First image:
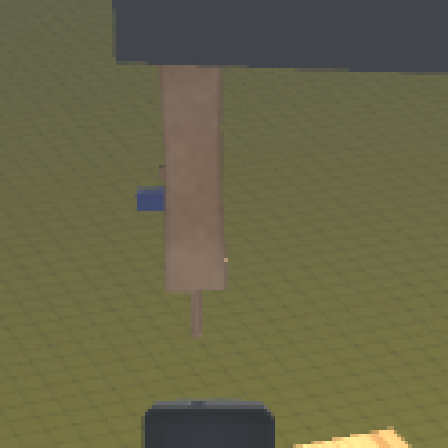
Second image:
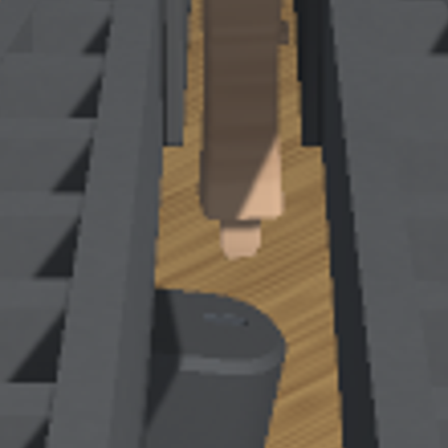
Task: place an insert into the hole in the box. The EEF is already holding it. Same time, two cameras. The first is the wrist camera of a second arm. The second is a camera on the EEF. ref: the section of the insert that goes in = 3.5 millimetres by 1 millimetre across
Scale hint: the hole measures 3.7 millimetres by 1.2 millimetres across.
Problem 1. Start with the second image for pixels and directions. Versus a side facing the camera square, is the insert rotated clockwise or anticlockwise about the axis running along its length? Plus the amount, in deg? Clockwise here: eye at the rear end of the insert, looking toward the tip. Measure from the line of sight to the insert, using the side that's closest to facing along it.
Hard to tell from this view: somewhere between 20 deg clockwise and 25 deg anticlockwise. A closer look or another angle would help.
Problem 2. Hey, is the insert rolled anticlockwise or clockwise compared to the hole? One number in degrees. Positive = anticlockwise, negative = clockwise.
0
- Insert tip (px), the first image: (197,336)
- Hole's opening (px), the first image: (196,403)
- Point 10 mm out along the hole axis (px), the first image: (196,299)
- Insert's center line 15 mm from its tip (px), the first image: (193,180)
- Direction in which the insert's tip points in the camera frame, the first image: [0.03, 0.94, 0.33]
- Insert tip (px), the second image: (239,255)
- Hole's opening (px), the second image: (225,319)
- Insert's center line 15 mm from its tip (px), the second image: (240,96)
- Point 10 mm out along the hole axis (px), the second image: (247,218)
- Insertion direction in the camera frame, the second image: [-0.18, 0.94, 0.29]
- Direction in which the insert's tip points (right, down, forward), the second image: [0.01, 0.96, 0.28]
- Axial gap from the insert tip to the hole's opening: 6.4 mm
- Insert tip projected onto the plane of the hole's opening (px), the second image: (225,320)
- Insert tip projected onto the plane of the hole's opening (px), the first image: (197,403)
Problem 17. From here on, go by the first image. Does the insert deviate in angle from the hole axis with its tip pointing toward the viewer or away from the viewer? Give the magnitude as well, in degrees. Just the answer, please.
Away, 11 deg
